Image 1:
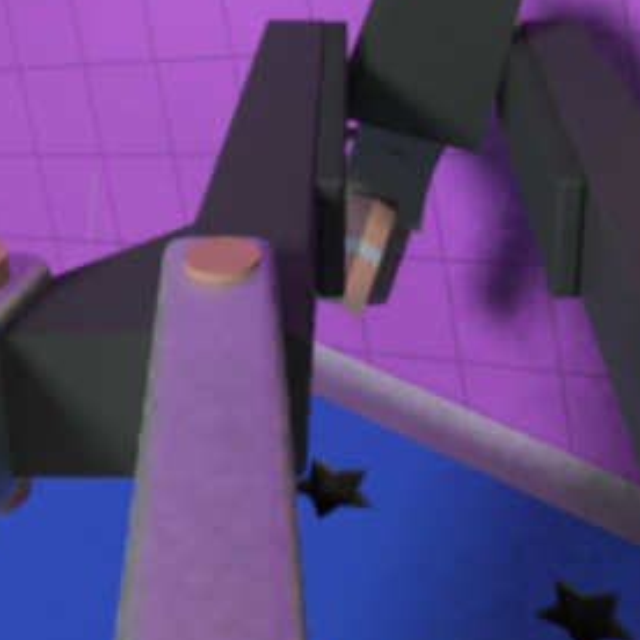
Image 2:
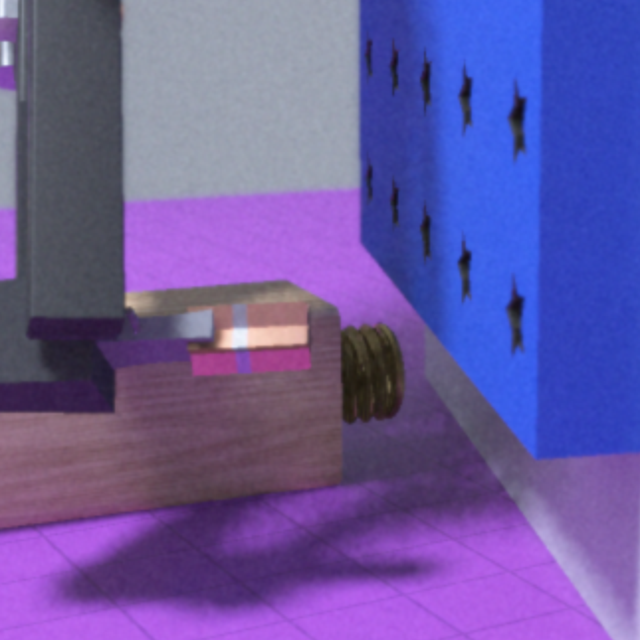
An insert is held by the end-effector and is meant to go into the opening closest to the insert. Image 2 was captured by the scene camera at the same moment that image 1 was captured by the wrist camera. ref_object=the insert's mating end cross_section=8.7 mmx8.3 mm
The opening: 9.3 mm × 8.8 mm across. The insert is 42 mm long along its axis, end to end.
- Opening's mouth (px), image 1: (331, 487)
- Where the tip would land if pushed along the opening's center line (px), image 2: (471, 325)
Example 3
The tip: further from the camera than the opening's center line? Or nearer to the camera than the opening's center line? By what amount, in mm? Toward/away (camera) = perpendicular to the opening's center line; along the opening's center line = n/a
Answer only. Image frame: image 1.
7.6 mm further
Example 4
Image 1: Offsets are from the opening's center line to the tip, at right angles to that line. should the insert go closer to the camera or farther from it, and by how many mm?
closer to the camera, 7.6 mm
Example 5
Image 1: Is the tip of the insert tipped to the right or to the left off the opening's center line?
Left
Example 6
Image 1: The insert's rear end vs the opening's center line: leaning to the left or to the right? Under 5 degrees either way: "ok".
Right
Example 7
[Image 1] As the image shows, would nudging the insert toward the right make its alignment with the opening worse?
No
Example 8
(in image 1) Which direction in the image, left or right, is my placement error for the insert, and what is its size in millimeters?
Left, 1.0 mm
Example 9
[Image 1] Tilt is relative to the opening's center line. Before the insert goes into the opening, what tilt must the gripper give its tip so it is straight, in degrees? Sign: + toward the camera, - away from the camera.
+2°
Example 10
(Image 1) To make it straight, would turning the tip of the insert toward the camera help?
Yes
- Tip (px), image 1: (347, 295)
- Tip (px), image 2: (309, 332)
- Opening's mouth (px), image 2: (465, 270)
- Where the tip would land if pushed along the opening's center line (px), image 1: (328, 443)
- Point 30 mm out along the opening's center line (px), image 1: (362, 249)
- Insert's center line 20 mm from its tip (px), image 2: (139, 340)
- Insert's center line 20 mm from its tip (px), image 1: (398, 140)
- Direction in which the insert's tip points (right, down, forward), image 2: [0.98, -0.05, 0.17]
